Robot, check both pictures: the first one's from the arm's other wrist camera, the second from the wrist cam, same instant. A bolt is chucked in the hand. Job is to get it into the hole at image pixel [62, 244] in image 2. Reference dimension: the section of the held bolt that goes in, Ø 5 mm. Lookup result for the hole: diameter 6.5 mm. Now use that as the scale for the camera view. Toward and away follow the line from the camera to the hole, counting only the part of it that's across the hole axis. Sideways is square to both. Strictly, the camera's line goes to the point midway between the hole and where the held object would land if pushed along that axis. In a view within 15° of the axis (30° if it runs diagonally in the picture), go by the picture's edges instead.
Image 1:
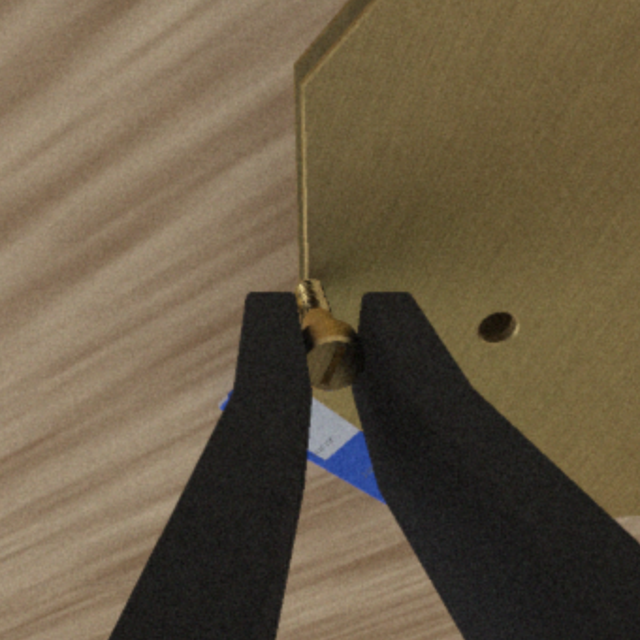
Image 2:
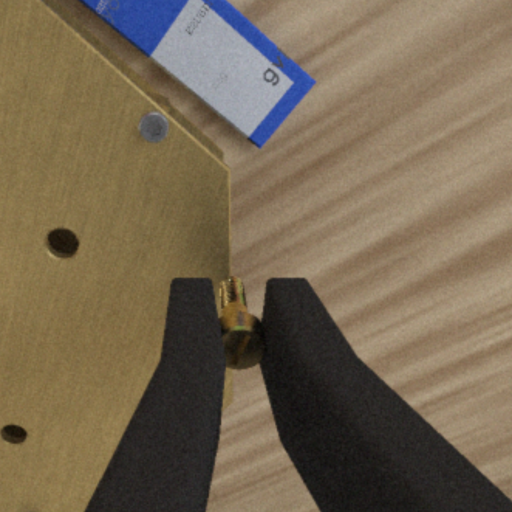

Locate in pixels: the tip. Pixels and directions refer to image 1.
[308, 290]
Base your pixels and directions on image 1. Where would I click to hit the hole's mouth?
[498, 328]
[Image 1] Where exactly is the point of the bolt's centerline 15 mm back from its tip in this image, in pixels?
[324, 339]
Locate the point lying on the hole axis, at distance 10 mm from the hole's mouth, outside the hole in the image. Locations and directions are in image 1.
[519, 362]
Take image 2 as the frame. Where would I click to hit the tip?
[231, 286]
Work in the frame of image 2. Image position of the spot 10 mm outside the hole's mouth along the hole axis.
[54, 267]
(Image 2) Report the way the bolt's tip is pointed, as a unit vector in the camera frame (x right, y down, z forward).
[0.05, -0.53, 0.85]
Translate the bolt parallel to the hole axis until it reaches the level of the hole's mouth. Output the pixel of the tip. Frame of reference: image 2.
[230, 282]
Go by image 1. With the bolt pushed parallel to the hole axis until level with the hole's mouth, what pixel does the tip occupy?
[307, 286]
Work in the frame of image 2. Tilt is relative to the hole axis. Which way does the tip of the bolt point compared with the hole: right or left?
Right
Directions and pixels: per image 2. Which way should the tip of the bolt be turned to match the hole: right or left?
Left
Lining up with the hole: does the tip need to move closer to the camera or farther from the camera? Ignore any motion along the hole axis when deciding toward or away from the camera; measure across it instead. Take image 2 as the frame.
Closer
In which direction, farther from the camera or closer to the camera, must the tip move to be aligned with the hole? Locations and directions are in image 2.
Closer
